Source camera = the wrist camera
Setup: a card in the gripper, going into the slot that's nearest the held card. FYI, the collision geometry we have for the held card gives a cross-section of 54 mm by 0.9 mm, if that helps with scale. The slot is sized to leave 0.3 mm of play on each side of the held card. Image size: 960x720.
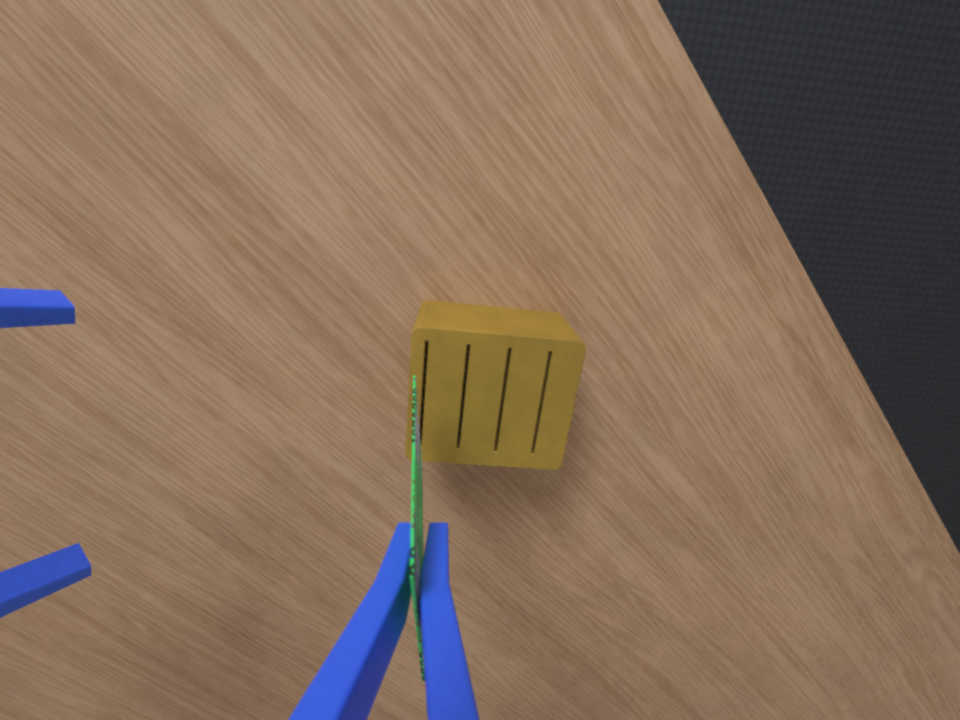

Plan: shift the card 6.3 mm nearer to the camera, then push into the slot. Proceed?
No. Swing the card's back end 6 degrees to the left and 9 degrees nearer to the camera, pivoting on its leading end. Turn it 6 degrees clockwise, as seen from its back end. Then make that move, and guide it straight in.
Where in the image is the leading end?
(418, 426)
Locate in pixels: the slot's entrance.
(423, 396)
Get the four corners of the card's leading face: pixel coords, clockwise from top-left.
(413, 377), (415, 377), (422, 468), (420, 468)
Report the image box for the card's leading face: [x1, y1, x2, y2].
[413, 377, 422, 468]
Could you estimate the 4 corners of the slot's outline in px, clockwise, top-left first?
(425, 342), (428, 343), (421, 445), (418, 444)
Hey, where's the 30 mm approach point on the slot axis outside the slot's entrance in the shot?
(417, 430)
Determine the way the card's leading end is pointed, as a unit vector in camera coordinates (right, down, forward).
[-0.12, -0.53, 0.84]
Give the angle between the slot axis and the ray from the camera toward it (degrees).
27
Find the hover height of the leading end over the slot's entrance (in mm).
16.6
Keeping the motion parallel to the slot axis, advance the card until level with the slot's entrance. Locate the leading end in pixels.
(421, 408)
